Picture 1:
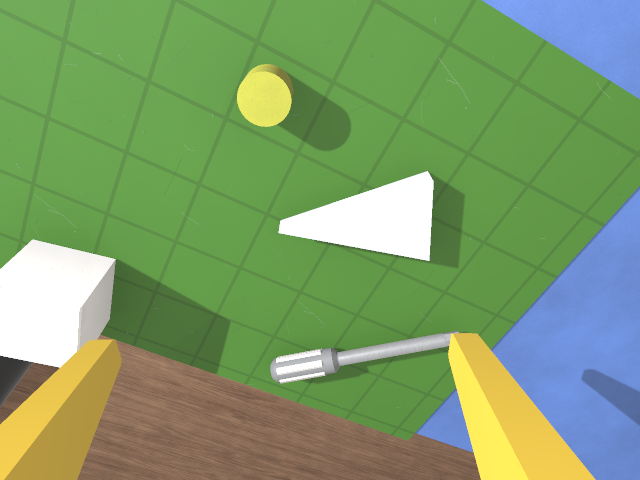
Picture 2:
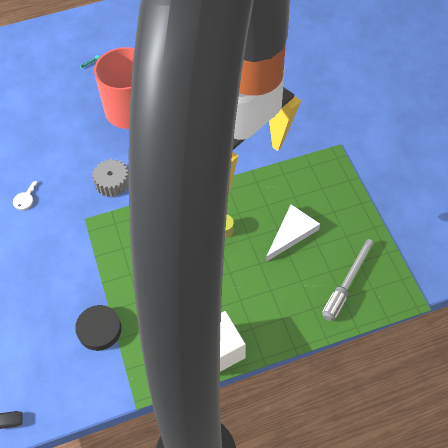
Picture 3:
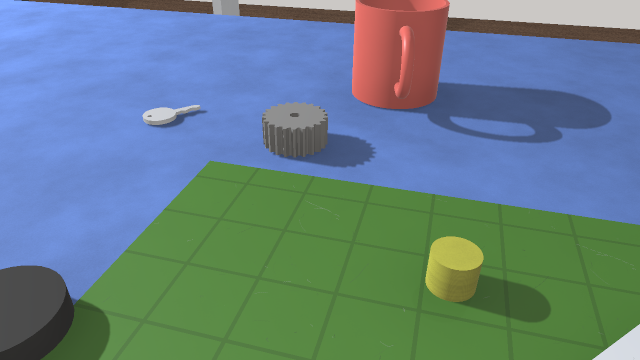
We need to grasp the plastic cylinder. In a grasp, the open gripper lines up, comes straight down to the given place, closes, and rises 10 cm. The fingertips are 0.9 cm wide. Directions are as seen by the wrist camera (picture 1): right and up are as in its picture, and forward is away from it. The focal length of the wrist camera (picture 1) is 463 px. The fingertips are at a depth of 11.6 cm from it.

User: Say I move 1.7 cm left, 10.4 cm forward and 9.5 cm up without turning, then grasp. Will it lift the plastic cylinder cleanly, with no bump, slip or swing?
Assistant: Yes.

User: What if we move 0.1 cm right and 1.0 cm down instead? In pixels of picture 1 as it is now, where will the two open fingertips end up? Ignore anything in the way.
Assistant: (121, 389) and (452, 383)

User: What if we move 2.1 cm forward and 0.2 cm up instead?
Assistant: (149, 325) and (429, 320)

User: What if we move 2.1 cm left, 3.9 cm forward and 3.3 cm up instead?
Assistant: (105, 222) and (353, 217)

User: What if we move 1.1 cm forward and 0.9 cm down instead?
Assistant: (135, 373) and (438, 368)
